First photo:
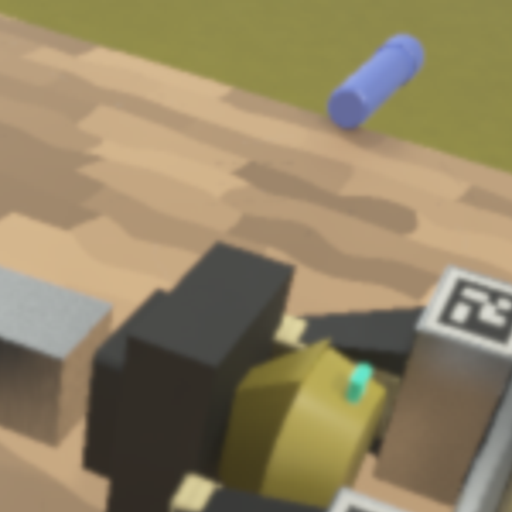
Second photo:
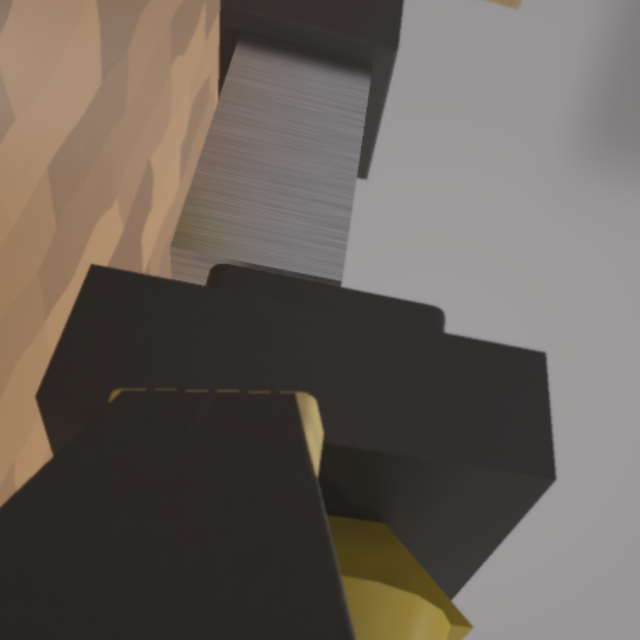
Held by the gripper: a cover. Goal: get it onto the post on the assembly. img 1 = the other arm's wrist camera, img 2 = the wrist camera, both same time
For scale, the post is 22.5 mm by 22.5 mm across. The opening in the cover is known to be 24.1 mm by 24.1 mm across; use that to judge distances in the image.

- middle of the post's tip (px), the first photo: [85, 376]
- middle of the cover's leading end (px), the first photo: [119, 378]
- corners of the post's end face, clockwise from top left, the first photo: [113, 304], [104, 392], [56, 449], [63, 359]
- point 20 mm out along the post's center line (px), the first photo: [174, 409]
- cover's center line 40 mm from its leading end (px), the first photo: [319, 454]
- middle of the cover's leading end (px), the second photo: [317, 354]
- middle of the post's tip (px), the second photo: [253, 316]
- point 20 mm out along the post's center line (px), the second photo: [226, 436]
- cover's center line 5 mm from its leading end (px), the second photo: [312, 386]
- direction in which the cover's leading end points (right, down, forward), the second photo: [0.03, -0.81, 0.59]
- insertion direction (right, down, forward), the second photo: [0.04, -0.83, 0.56]
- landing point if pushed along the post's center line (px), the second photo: [326, 290]
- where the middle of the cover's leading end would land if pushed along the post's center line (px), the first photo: [68, 360]
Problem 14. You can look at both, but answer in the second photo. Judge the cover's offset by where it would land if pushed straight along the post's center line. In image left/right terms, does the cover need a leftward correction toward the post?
Yes
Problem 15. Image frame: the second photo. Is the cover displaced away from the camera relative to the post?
No
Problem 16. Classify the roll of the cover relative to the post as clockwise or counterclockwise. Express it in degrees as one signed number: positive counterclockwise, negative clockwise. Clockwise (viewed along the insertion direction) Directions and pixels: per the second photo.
0
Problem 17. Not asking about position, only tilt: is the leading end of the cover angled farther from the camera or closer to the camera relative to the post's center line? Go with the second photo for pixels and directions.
farther
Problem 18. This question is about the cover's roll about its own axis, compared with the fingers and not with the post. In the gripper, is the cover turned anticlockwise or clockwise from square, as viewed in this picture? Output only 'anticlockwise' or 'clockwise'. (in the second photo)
clockwise
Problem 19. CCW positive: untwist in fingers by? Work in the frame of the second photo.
+15°
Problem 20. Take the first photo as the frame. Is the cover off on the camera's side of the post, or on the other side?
the camera's side
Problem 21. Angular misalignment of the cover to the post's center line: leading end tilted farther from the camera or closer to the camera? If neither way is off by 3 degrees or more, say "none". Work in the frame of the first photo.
none
